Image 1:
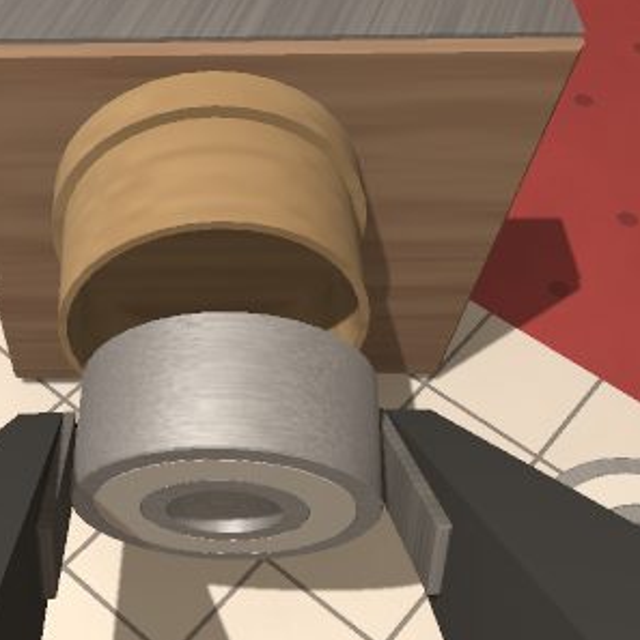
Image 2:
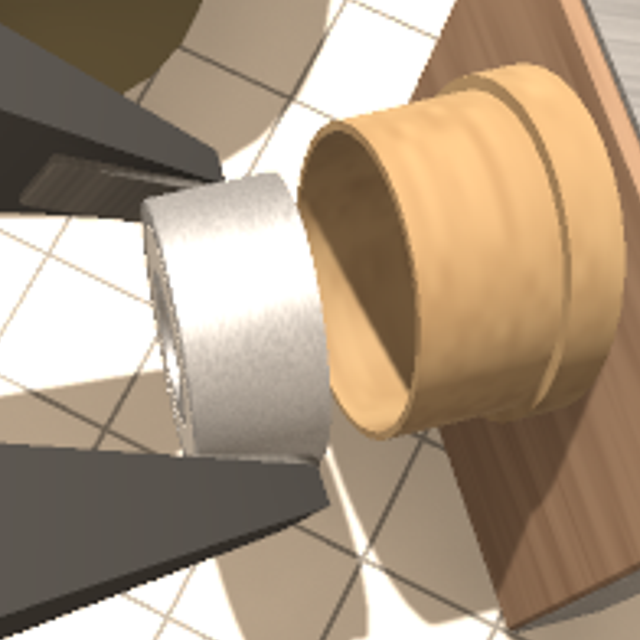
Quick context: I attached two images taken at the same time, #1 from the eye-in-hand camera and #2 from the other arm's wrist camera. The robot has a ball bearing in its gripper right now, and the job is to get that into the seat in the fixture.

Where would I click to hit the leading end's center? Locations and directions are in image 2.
(292, 321)

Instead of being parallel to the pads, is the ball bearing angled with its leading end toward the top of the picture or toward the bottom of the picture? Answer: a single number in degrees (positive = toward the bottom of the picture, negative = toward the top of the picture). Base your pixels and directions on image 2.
4

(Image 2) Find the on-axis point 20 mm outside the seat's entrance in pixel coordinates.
(228, 317)

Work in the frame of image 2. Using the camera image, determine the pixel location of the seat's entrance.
(351, 287)

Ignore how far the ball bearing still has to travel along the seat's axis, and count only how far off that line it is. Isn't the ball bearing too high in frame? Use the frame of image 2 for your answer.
No

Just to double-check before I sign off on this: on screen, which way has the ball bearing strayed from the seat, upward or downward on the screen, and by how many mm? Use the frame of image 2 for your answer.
Downward, 3 mm

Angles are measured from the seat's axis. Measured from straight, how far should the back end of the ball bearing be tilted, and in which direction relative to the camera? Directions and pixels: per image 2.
7°, toward the camera

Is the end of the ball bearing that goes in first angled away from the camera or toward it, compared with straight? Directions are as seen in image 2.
toward

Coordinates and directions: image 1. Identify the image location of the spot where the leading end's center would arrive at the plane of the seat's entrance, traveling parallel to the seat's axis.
(225, 343)

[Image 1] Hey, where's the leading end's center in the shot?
(228, 393)

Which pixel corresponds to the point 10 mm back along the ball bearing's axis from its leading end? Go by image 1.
(226, 452)

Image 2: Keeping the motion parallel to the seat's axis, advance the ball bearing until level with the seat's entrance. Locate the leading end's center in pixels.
(351, 307)

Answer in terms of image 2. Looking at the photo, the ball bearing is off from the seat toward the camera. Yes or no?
No

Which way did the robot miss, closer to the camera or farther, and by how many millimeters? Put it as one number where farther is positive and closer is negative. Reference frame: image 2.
+1 mm

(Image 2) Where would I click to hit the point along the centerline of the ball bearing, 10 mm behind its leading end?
(230, 334)

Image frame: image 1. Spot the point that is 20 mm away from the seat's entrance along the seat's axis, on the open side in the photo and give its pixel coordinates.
(217, 442)

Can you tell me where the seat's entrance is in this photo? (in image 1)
(212, 334)
